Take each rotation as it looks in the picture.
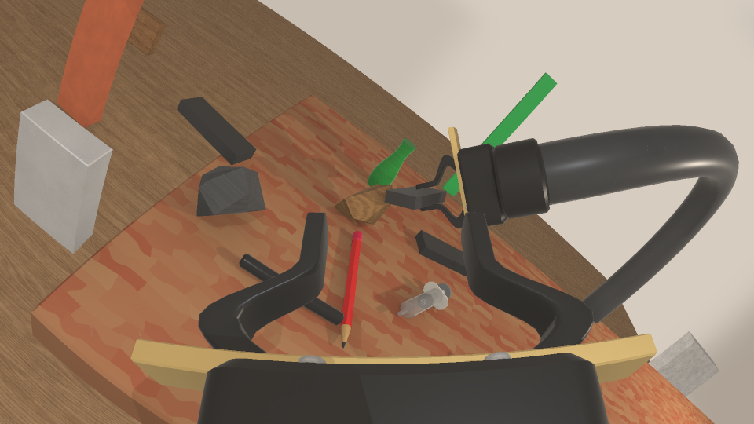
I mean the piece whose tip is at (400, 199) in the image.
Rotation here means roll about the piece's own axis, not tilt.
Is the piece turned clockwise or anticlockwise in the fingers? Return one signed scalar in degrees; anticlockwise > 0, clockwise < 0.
-22

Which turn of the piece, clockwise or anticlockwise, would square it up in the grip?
anticlockwise
